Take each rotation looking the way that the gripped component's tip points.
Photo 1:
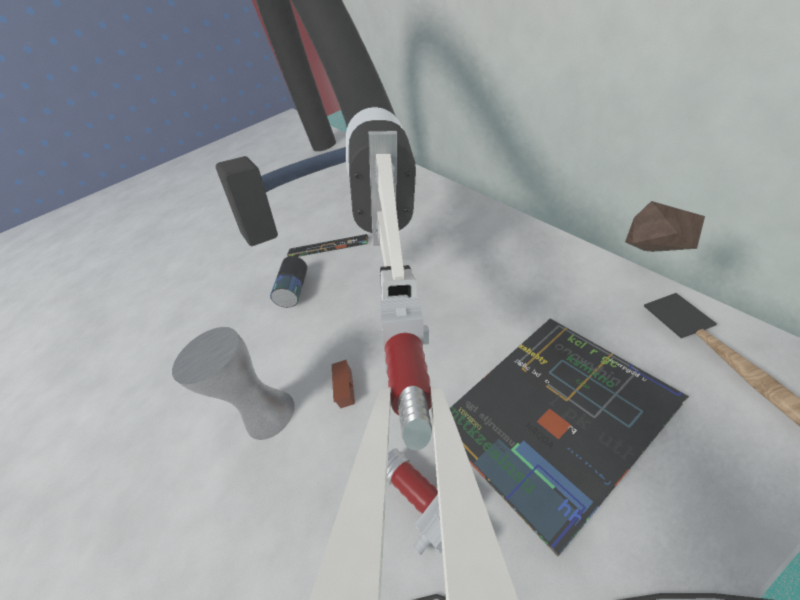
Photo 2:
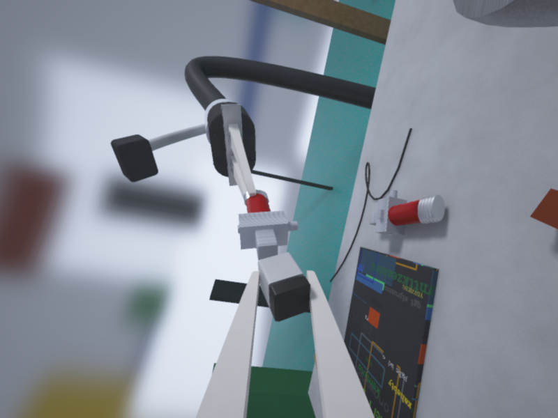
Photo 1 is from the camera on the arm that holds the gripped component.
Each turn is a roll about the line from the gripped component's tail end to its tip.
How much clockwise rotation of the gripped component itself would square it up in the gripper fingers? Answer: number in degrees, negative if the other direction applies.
+1
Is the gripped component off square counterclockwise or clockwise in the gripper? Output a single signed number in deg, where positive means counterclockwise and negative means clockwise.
+1
